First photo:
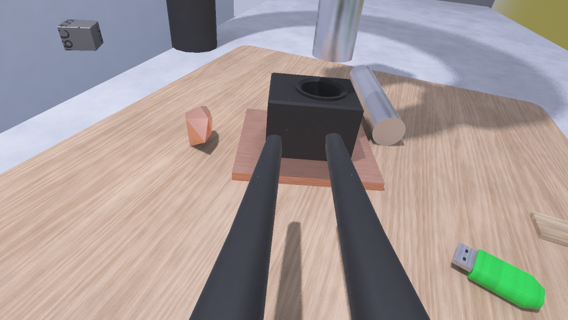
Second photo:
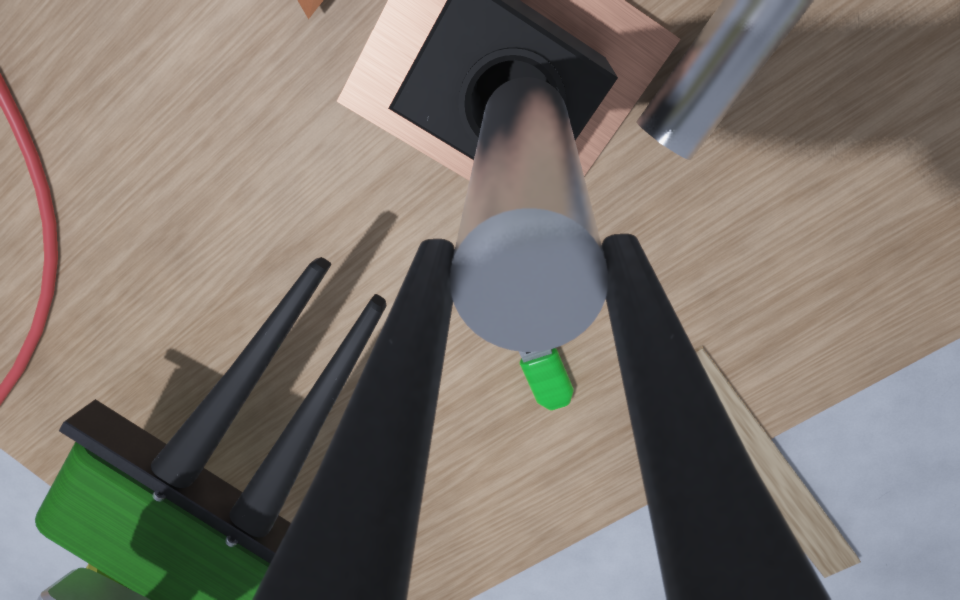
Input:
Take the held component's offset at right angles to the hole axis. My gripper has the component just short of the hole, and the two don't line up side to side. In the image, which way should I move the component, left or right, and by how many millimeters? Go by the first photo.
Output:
Left, 3 mm

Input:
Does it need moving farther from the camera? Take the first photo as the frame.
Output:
No.

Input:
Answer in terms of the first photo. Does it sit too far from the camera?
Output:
Yes.

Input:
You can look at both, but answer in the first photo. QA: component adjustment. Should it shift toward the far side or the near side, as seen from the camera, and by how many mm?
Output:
Near side, 3 mm
